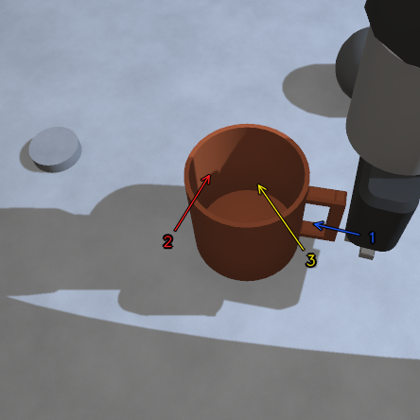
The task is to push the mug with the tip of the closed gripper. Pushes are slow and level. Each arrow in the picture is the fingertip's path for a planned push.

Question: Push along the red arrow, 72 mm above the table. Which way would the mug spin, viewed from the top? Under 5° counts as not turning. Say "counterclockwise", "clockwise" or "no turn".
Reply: clockwise
